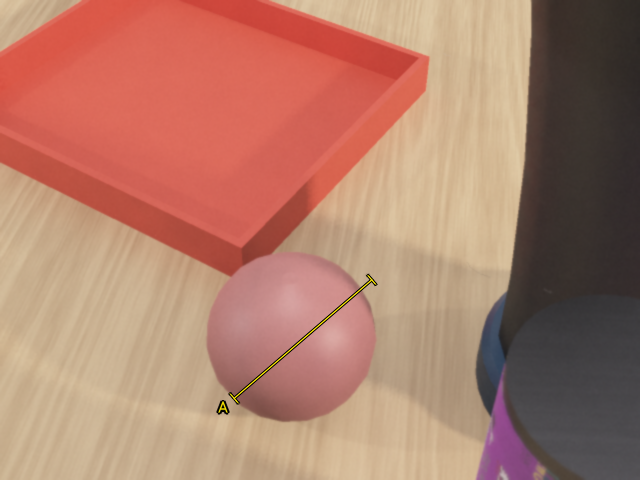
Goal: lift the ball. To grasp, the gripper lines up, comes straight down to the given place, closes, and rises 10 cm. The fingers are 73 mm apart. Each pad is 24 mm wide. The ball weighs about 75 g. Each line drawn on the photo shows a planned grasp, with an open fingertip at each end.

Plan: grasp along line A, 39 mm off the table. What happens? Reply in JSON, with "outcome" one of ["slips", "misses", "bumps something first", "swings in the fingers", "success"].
{"outcome": "success"}
